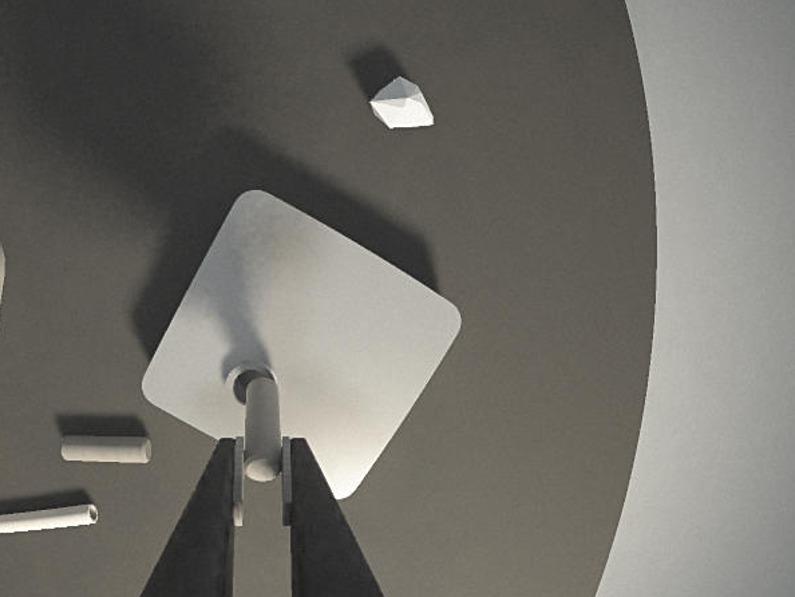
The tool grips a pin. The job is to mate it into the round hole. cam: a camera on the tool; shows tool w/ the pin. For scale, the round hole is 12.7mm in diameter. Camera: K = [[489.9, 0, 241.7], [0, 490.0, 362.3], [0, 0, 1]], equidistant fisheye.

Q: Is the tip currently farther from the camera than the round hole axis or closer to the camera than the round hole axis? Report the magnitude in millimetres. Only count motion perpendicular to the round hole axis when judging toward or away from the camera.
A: 1.3 mm closer
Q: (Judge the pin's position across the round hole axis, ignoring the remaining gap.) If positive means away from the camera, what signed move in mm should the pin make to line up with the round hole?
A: +1.3 mm
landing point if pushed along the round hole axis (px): (262, 386)
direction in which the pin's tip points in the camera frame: [0.03, -0.54, 0.84]
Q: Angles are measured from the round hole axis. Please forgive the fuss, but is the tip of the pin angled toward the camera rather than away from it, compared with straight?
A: Yes
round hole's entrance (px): (250, 388)
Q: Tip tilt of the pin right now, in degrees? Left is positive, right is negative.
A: +5.9°
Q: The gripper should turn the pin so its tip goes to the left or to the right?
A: So the tip goes to the right.
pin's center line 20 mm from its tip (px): (262, 426)
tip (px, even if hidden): (262, 389)
